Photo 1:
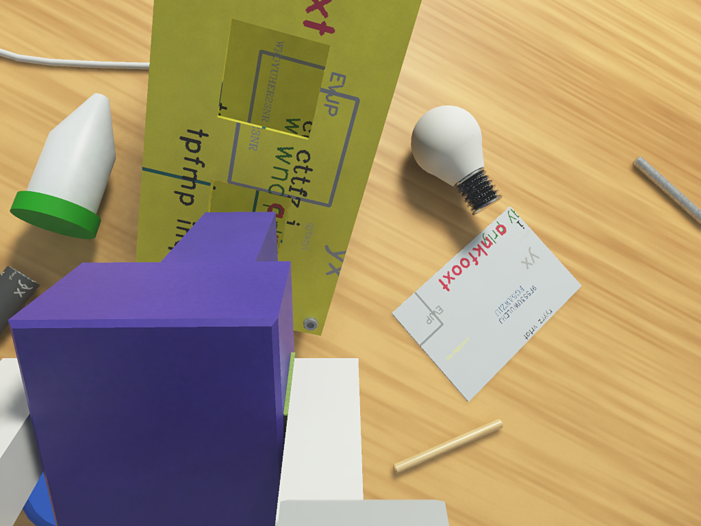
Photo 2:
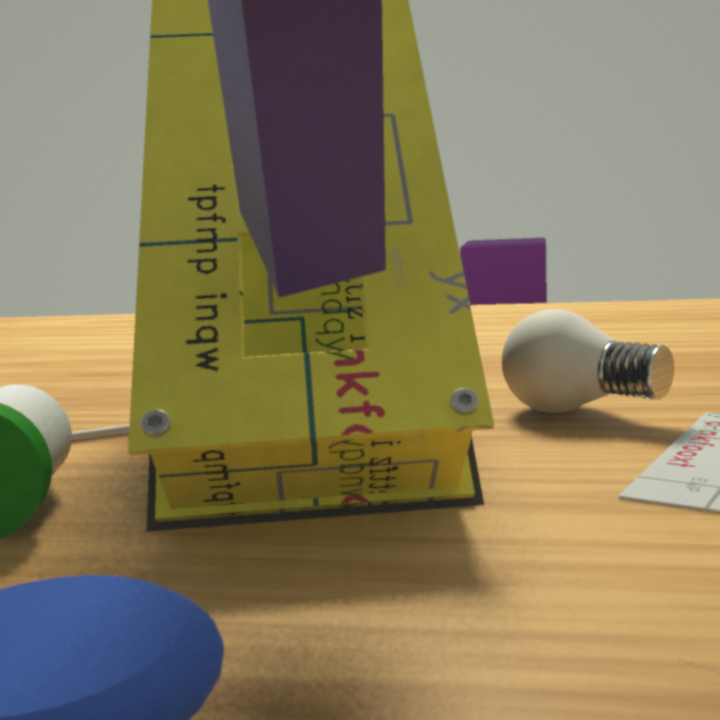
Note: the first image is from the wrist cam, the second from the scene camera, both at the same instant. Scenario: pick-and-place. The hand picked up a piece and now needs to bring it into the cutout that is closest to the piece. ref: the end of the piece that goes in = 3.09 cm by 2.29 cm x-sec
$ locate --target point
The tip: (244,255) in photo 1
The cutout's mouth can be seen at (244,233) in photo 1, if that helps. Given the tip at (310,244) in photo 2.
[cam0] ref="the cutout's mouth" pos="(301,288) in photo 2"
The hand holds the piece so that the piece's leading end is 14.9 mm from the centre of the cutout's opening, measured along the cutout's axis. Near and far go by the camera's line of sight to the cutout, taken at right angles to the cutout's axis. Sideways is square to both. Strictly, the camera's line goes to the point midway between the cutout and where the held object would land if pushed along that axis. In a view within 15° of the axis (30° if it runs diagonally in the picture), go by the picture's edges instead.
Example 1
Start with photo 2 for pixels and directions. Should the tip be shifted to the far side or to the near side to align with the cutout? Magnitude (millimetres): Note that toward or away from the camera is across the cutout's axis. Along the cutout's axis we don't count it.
Near side, 0.1 mm
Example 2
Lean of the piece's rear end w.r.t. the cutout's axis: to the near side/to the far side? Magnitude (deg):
Far side, 11 degrees
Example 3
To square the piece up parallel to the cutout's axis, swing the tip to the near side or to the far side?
Far side
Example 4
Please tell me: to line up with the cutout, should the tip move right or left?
Left
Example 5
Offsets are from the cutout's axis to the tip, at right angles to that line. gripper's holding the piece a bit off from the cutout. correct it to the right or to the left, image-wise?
to the left
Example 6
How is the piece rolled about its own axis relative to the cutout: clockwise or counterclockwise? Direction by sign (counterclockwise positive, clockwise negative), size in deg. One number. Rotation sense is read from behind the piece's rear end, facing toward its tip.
14
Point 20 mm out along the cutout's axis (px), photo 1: (234,261)
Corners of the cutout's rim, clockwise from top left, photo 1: (213,181), (290,199), (271,280), (201,265)
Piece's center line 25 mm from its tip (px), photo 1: (230,283)
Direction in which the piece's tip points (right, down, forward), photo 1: [-0.02, -0.34, 0.94]
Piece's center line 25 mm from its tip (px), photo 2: (301,142)
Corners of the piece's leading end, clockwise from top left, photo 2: (247,218), (334,197), (378,272), (283,296)
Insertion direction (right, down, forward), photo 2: [-0.02, 0.55, 0.83]
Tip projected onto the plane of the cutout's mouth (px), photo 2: (312,287)
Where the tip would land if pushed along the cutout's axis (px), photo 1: (250,234)
